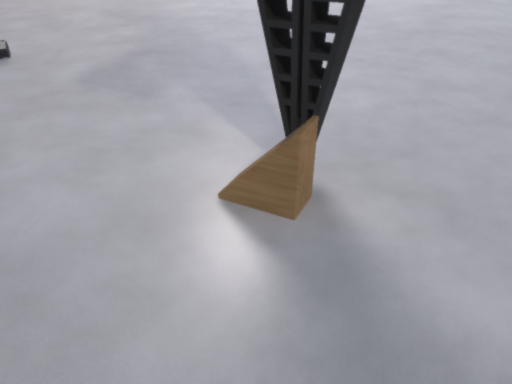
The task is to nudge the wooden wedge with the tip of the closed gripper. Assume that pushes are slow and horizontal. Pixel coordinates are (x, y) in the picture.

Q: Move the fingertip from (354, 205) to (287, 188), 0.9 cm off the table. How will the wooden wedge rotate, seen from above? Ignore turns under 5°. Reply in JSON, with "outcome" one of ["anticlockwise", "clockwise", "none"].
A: {"outcome": "none"}
